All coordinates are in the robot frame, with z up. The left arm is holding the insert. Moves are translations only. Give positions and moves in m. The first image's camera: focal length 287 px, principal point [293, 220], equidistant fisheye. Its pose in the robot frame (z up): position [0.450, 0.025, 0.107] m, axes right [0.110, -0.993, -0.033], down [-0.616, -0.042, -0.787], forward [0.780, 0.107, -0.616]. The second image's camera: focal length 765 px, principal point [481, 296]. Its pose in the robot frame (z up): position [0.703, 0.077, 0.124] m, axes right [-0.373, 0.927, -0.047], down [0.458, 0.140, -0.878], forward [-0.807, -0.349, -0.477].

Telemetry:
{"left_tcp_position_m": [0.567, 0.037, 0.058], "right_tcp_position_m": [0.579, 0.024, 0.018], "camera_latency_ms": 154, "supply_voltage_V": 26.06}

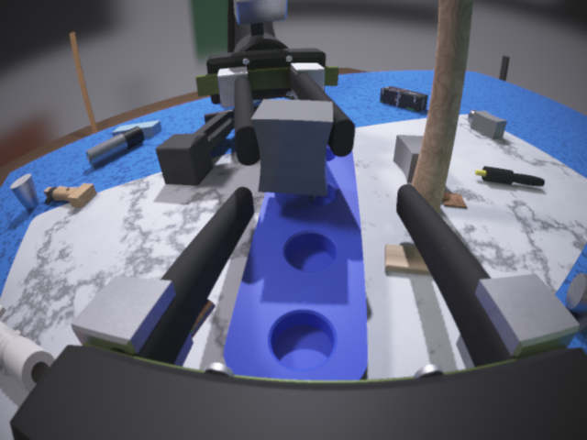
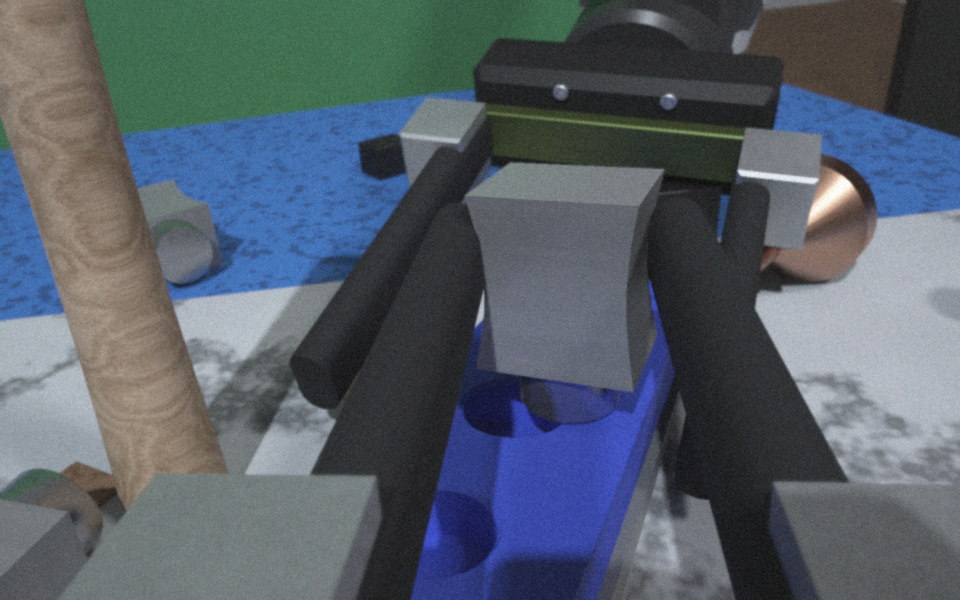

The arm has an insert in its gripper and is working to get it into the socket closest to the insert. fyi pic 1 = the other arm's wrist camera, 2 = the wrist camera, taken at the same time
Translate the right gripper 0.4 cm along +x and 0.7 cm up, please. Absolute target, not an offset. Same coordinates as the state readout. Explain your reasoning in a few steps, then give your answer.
Now at [0.579, 0.024, 0.018]
Move by [0.004, 0.000, 0.007]
x: 0.579 + 0.004 = 0.583
y: 0.024 + 0.000 = 0.024
z: 0.018 + 0.007 = 0.025
So: [0.583, 0.024, 0.025]
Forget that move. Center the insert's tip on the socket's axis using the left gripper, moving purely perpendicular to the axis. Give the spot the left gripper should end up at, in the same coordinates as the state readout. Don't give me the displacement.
[0.573, 0.027, 0.059]
